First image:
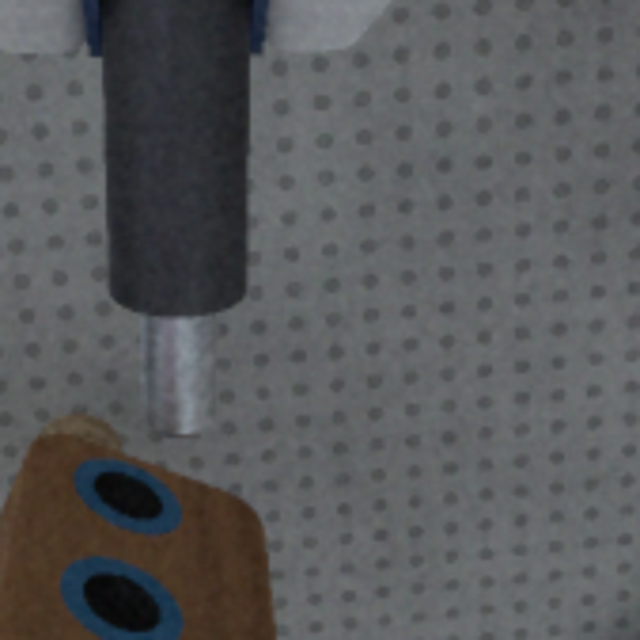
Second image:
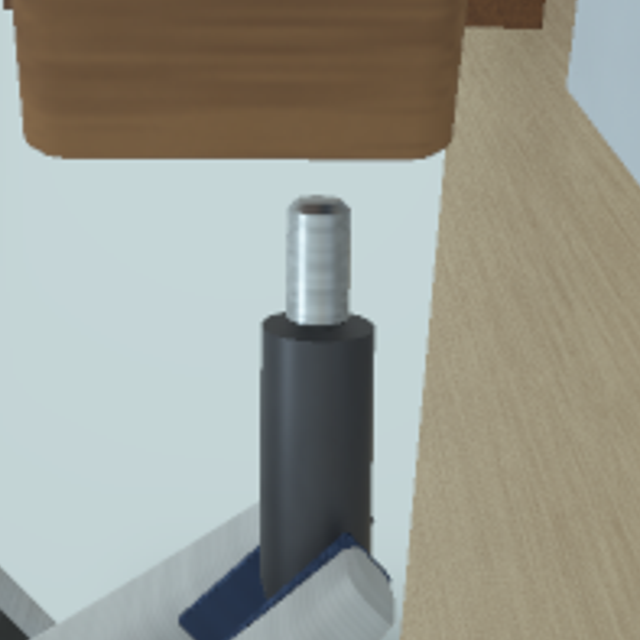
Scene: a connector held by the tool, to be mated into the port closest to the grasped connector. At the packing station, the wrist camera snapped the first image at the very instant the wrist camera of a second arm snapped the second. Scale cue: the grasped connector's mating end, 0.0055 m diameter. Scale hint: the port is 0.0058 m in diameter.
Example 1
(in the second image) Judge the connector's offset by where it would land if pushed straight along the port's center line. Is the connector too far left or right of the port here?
left
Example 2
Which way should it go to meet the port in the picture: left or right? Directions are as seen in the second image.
Right
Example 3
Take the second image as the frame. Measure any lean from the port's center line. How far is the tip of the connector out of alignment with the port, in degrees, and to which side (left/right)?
3 degrees, left
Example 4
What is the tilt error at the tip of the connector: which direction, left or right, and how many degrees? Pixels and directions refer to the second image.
Left, 3°
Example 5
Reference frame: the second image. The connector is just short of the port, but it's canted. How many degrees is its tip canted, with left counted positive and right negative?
+3°
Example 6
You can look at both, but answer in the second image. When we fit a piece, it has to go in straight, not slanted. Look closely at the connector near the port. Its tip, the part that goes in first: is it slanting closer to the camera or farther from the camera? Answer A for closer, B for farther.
B
